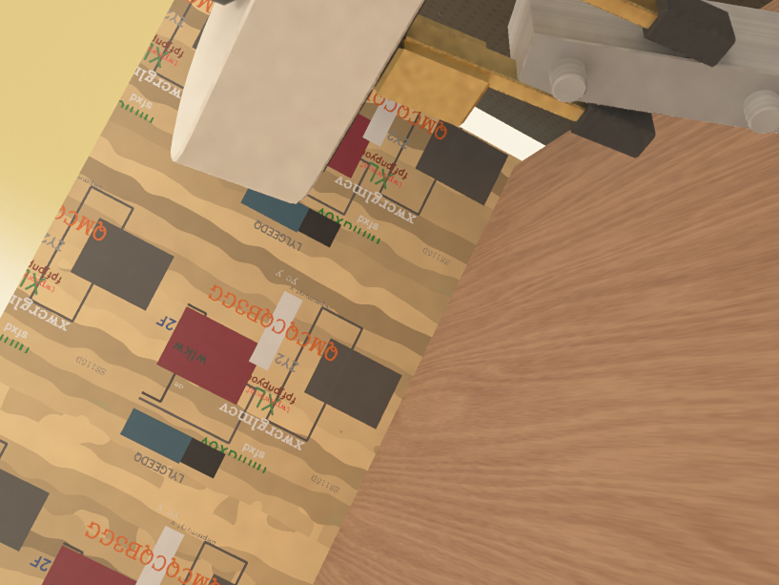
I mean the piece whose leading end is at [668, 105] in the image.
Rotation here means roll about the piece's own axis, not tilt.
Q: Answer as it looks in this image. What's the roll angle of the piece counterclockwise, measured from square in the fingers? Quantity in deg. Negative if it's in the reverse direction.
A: +14.7
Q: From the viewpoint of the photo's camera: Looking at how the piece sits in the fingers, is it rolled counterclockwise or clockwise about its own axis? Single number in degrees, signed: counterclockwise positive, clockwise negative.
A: +14.7
